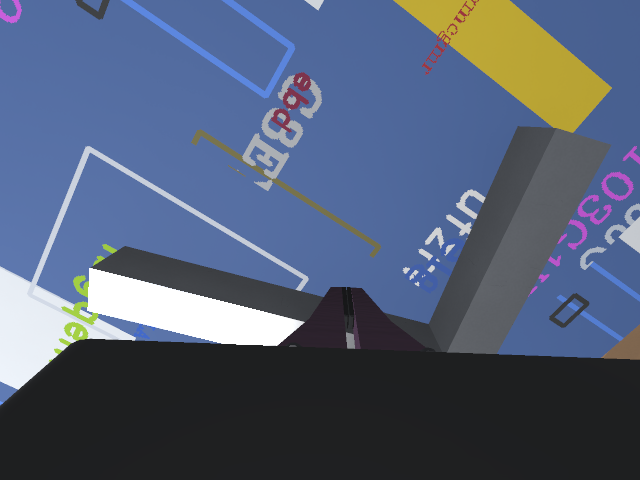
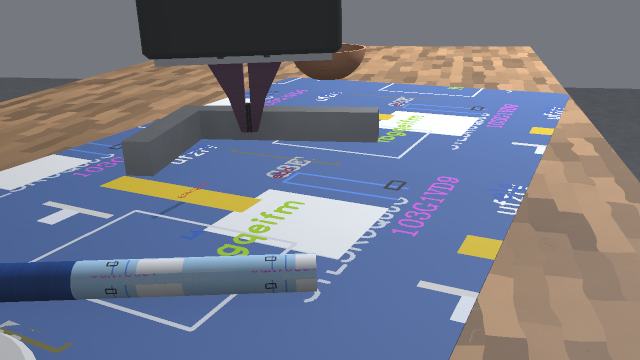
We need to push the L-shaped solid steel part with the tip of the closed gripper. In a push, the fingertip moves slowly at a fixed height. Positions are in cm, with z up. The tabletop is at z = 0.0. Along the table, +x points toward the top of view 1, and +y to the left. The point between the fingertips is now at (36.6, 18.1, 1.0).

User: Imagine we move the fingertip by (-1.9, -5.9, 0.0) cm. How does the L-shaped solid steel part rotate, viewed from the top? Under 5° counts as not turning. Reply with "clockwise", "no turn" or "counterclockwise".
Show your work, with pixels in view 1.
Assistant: The push goes from (345, 292) to (474, 332).
In view 1, it goes mostly right.
The center of mass is at (365, 298).
The push's line passes through the center of mass.
Pushing right, through the center of mass, slides it with almost no turn.
Answer: no turn
